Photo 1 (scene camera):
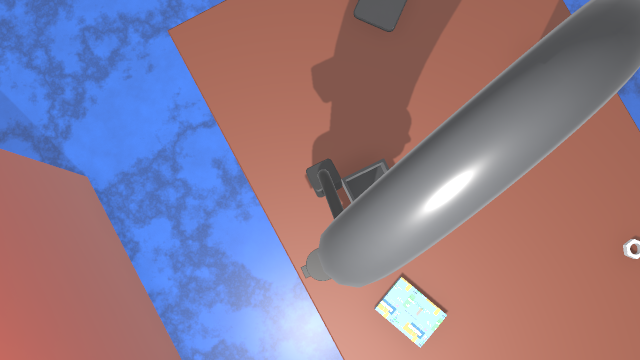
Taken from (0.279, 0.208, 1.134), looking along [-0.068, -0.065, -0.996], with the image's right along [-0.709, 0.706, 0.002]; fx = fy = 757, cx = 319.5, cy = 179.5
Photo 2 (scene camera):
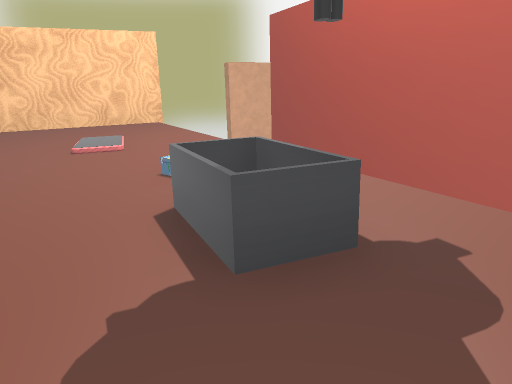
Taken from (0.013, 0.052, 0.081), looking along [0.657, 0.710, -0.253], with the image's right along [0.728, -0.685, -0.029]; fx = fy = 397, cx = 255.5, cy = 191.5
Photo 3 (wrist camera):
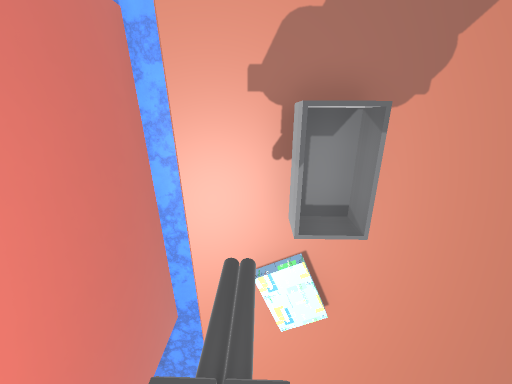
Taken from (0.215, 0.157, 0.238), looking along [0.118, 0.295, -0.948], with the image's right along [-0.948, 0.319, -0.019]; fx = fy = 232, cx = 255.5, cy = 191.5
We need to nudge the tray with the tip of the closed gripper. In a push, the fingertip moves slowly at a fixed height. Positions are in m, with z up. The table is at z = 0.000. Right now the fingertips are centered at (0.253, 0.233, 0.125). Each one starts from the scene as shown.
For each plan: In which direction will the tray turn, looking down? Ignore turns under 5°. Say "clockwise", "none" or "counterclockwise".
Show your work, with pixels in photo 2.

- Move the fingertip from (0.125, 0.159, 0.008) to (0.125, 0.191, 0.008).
Center of mass: (249, 196)
Path: (280, 267) to (232, 247)
Looking along the push, its line passes 0.043 m left of the center of mass.
Pushing on the left turns it clockwise.
Answer: clockwise

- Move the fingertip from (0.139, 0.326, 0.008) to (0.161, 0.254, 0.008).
Center of mass: (249, 196)
Path: (130, 193) to (213, 205)
Looking along the push, its line passes 0.001 m left of the center of mass.
The fingertip meets that side 54° from head-on, so it slides along it, and the force ends up left of the center of mass.
That turns it clockwise.
Answer: clockwise

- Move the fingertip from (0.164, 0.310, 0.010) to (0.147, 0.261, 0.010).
Center of mass: (249, 196)
Path: (171, 187) to (188, 204)
Looking along the push, its line passes 0.032 m right of the center of mass.
Pushing on the right turns it counterclockwise.
Answer: counterclockwise
